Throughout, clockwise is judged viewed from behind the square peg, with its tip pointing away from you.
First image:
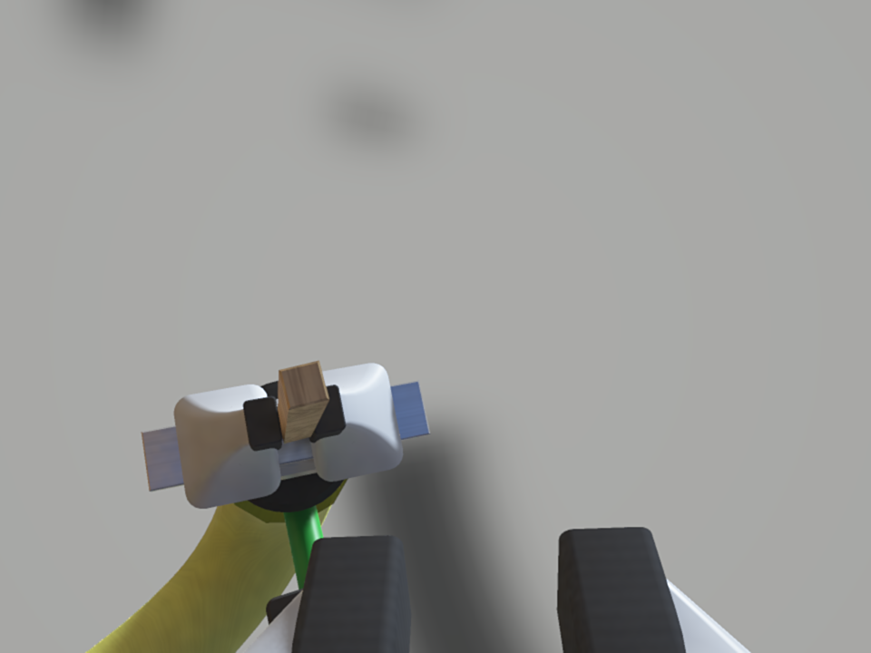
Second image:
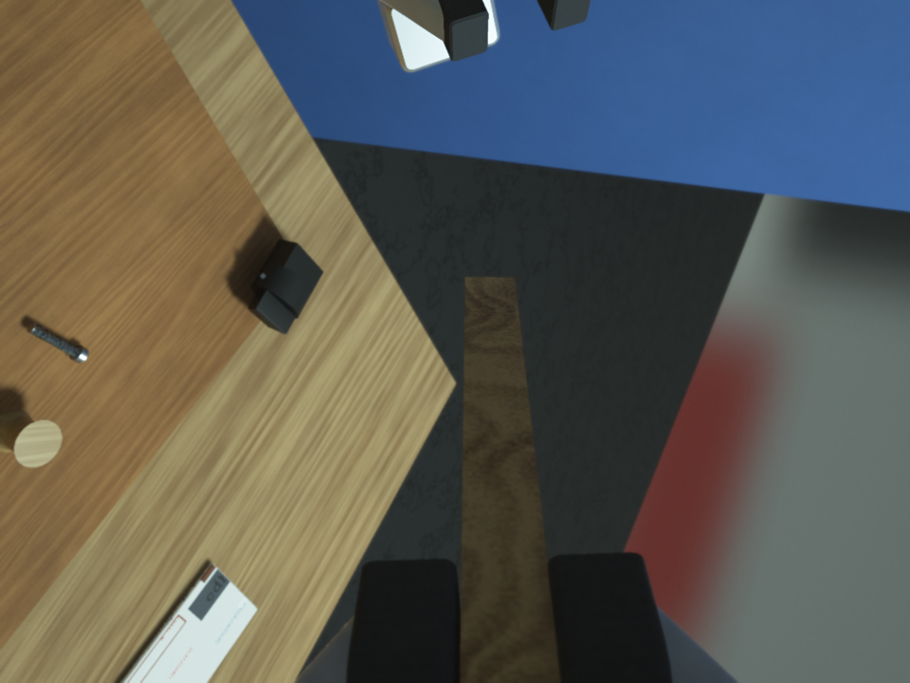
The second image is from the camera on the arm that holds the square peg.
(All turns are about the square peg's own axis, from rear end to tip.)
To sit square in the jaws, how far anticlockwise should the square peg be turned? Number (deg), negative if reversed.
+4

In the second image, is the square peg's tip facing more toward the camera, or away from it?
Away
